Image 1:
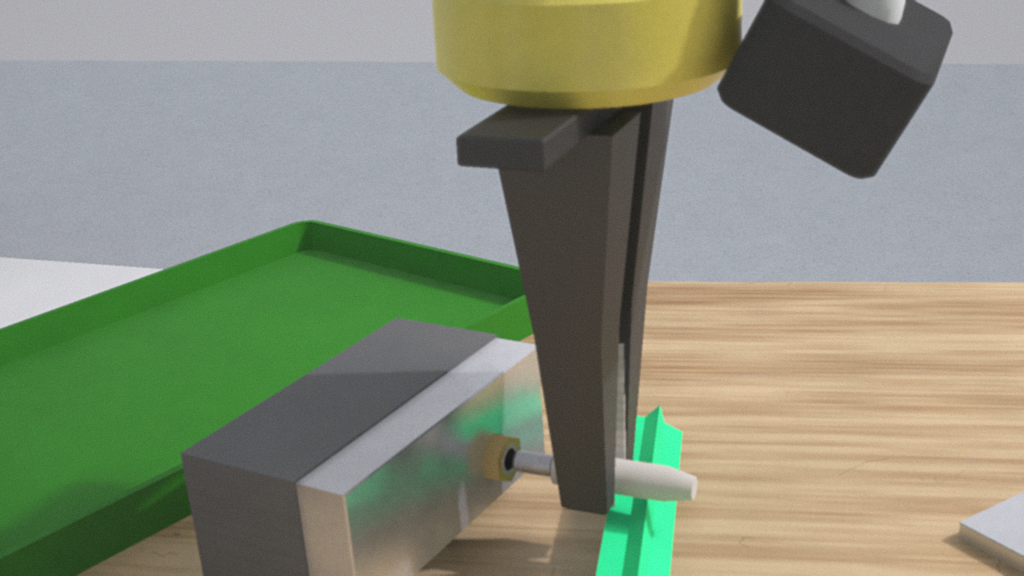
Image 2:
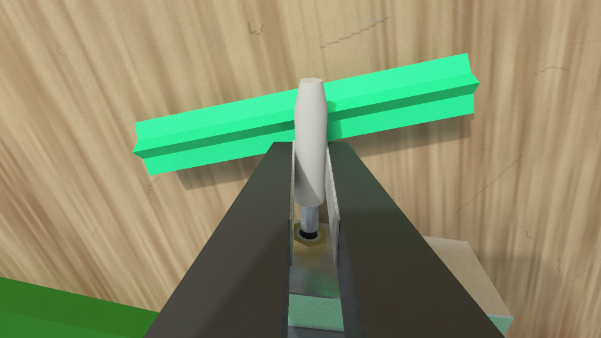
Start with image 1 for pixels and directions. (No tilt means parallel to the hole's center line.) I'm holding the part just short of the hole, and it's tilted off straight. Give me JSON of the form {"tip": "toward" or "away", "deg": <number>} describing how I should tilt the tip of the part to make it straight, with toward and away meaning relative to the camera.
{"tip": "away", "deg": 8}
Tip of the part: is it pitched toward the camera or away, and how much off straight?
Toward, 8°
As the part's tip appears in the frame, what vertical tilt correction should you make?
Tip tilted up
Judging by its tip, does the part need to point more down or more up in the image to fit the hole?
up
